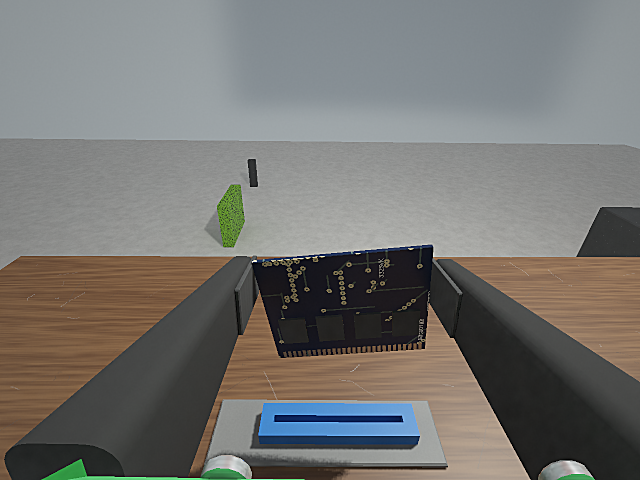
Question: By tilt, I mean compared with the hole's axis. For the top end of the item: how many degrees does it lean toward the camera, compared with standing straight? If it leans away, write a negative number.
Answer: +4°
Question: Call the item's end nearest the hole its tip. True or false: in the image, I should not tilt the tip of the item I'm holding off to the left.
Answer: False
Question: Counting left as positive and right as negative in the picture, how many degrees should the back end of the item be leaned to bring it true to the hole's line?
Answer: -7°
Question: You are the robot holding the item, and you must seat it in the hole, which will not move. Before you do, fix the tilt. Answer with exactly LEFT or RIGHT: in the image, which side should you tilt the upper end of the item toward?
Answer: RIGHT
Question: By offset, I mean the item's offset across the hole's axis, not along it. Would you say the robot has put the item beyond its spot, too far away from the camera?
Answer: Yes
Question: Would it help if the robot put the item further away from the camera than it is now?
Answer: No
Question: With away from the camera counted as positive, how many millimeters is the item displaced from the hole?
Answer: 2.2 mm
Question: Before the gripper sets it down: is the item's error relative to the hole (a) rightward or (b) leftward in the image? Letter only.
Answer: a
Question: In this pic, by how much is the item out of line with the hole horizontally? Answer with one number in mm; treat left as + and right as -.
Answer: -3.0 mm
